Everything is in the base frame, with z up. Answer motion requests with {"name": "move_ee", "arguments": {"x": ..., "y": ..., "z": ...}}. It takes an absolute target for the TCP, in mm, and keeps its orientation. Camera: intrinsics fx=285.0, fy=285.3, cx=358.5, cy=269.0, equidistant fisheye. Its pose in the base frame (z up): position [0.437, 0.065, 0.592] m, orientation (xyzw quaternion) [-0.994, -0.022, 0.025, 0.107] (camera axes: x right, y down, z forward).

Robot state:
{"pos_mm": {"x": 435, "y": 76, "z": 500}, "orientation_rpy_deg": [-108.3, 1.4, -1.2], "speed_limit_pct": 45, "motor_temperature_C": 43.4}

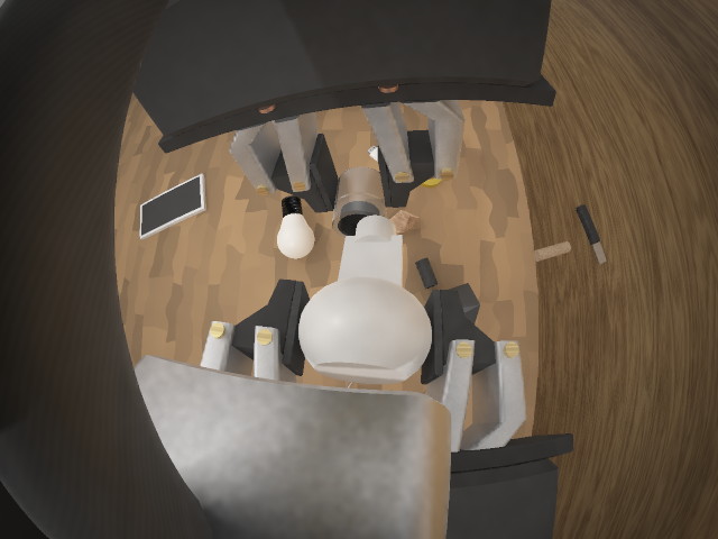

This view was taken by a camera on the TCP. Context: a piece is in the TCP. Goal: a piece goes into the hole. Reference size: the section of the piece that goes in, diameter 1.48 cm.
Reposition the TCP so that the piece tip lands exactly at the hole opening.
{"name": "move_ee", "arguments": {"x": 428, "y": 77, "z": 497}}
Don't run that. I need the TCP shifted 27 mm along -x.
{"name": "move_ee", "arguments": {"x": 408, "y": 76, "z": 500}}
